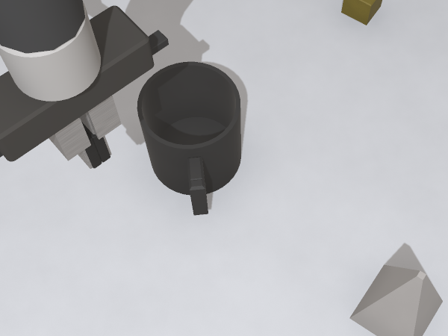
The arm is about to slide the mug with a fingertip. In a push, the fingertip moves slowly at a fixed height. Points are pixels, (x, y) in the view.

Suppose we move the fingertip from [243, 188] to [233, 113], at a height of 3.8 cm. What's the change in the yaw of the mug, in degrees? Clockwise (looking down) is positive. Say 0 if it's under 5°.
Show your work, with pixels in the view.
In the view, it goes mostly up.
The center of mass is at [193, 141].
The push's line passes right of the center of mass.
Pushing up, right of the center of mass, turns it counterclockwise.
Answer: -43
